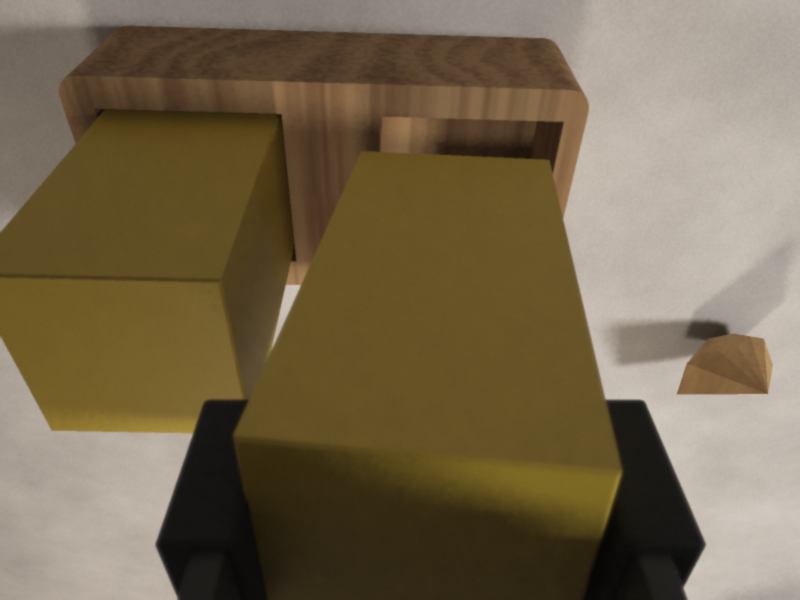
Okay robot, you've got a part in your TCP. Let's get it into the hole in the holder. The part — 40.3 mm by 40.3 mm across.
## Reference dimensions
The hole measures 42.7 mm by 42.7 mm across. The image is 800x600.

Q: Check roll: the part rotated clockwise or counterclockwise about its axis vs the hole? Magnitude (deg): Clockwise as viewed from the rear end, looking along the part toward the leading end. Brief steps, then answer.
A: Across its leading end, its midline runs from (365, 232) to (534, 242)
Matched to the hole, that would run from (365, 230) to (534, 244)
So it's rolled about 2° counterclockwise
=> 2° counterclockwise
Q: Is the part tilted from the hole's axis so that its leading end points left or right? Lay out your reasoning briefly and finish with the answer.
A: Leading end at (449, 237)
50 mm back along its center line: (435, 378)
If it were straight, that would be at (466, 404)
The difference has a component of 26.1 px left
At about 5.89 px/mm, that's 26.1 / 5.89 = 4.4 mm
Its rear end leans asin(4.4 / 50) = 5° that way, so its leading end points right
=> right
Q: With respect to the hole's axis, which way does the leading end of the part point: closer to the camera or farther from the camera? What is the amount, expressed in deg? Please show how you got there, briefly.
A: Leading end at (449, 237)
50 mm back along its center line: (435, 378)
If it were straight, that would be at (466, 404)
The difference has a component of 26.1 px closer to the camera
At about 3.88 px/mm, that's 26.1 / 3.88 = 6.7 mm
Its rear end leans asin(6.7 / 50) = 8° that way, so its leading end points farther from the camera
=> 8° farther
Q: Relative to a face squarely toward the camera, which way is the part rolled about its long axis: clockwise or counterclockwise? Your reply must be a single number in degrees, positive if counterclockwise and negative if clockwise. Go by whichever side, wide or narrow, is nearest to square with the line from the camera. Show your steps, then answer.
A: Across its leading end, its midline runs from (365, 232) to (534, 242)
Square to the camera, that would run from (365, 230) to (534, 245)
So it's rolled about 2° counterclockwise
=> 2
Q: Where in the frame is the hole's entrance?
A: (463, 198)
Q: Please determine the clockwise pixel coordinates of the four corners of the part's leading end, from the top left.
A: (363, 152), (546, 161), (524, 312), (367, 301)
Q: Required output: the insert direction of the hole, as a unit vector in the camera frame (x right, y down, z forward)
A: [0.00, -0.65, 0.76]
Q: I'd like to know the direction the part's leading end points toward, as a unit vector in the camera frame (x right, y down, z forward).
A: [0.11, -0.56, 0.82]
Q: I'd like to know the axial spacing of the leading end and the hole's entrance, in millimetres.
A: 16.8
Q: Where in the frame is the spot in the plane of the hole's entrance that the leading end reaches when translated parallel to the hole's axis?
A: (445, 199)
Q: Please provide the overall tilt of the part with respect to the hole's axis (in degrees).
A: 9
